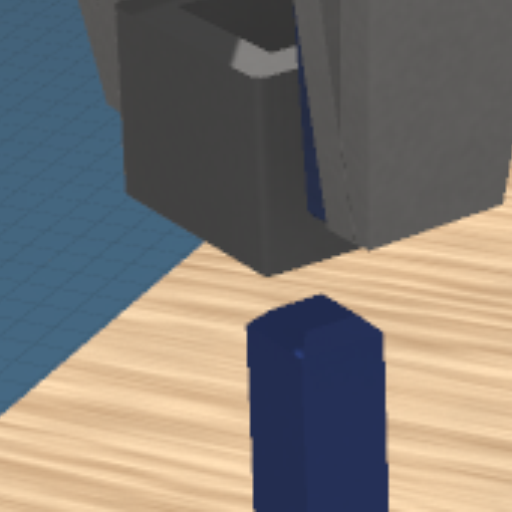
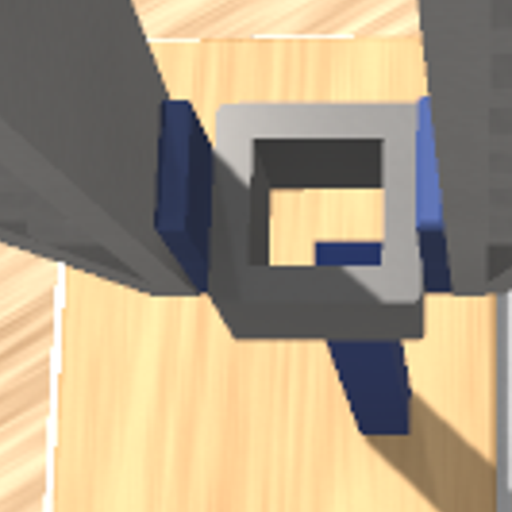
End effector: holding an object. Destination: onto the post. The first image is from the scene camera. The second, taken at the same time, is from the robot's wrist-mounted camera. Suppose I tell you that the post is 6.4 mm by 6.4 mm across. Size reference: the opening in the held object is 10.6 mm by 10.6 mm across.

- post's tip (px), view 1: [313, 312]
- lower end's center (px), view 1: [301, 203]
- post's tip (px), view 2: [347, 270]
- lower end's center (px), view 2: [330, 247]
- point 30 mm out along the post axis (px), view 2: [317, 158]
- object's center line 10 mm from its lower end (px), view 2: [319, 212]
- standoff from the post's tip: 7.3 mm
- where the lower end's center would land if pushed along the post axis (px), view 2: [336, 270]
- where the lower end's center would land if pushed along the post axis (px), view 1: [305, 307]
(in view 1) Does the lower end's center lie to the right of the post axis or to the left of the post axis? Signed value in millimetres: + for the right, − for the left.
-0.6
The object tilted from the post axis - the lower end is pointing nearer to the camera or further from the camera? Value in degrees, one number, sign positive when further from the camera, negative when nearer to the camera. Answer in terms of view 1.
0
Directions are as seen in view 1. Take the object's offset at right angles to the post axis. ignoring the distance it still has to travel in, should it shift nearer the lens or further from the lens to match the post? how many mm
nearer the lens, 0.8 mm
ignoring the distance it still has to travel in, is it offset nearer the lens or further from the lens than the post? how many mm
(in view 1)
further from the lens, 0.8 mm
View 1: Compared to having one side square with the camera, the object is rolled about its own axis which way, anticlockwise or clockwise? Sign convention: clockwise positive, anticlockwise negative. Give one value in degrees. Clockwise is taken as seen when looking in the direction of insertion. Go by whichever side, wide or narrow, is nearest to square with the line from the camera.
-33
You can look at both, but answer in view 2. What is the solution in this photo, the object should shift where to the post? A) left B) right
B
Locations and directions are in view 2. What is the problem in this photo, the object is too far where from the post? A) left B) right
A
